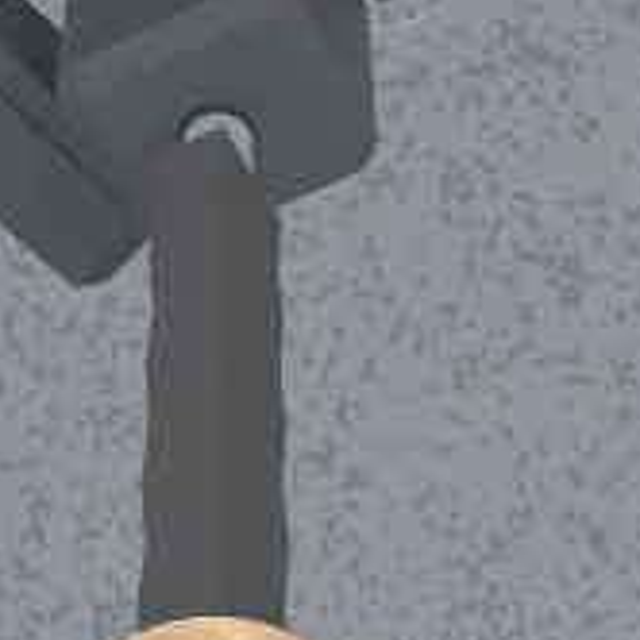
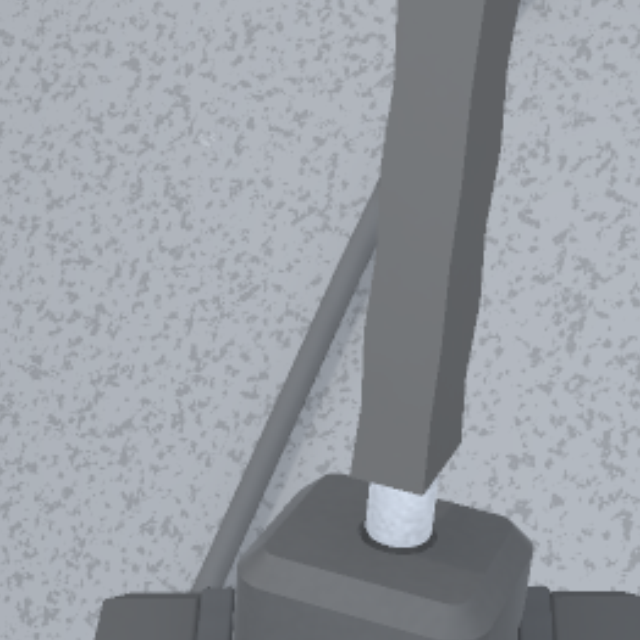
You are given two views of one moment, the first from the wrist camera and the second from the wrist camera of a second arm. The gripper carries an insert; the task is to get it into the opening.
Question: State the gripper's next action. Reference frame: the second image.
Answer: It's lined up and straight, so push it straight in.
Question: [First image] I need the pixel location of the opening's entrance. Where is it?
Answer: (217, 139)
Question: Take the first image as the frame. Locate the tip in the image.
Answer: (218, 141)
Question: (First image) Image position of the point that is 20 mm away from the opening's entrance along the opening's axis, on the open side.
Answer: (216, 343)
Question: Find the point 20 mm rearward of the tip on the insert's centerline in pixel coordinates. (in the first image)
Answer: (217, 345)
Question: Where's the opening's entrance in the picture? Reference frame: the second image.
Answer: (397, 533)
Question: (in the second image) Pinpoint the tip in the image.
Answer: (398, 530)
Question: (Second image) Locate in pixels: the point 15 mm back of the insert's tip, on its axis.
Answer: (424, 312)
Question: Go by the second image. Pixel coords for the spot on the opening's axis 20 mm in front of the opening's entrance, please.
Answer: (432, 235)
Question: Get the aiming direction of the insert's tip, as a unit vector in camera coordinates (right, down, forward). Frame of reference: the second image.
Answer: [-0.11, 0.87, 0.48]
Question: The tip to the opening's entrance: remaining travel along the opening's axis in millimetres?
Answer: 0.2 mm
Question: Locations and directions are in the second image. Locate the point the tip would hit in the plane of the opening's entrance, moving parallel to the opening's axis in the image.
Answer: (398, 532)
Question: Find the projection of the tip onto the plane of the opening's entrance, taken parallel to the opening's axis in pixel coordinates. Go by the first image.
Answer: (218, 140)
